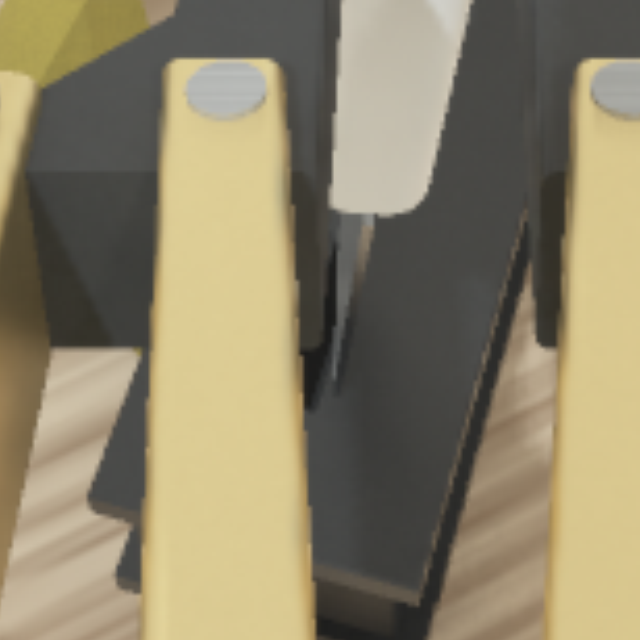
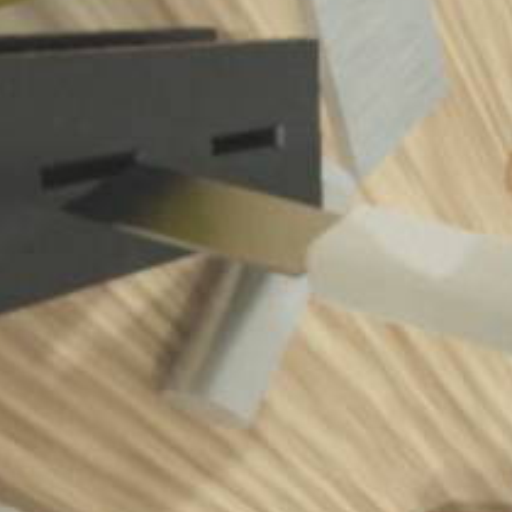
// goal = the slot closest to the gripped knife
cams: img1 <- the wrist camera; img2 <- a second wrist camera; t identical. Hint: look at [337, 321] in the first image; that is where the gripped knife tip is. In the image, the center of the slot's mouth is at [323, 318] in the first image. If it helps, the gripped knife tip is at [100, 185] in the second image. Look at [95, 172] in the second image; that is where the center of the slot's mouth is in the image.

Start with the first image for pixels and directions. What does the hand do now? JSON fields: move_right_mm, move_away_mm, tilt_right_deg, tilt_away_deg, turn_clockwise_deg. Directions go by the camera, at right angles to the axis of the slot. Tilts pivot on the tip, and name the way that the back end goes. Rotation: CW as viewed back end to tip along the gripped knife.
{"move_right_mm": -1.6, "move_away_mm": 1.1, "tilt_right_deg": -6, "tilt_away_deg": 2, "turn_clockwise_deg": 16}

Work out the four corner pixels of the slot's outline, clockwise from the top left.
[335, 238], [361, 244], [310, 403], [283, 395]

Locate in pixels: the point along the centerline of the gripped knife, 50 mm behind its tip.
[377, 98]

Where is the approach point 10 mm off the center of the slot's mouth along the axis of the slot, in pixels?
[319, 278]

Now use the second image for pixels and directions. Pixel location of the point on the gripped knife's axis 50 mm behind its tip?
[380, 262]

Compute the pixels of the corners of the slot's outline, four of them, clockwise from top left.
[45, 171], [139, 154], [141, 172], [47, 192]

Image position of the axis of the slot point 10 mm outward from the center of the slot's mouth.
[147, 180]

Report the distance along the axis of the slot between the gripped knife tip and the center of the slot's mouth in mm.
1.3 mm

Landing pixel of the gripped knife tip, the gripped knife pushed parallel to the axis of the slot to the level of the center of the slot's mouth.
[94, 184]

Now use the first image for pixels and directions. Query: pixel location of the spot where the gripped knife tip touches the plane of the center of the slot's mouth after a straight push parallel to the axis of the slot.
[338, 326]
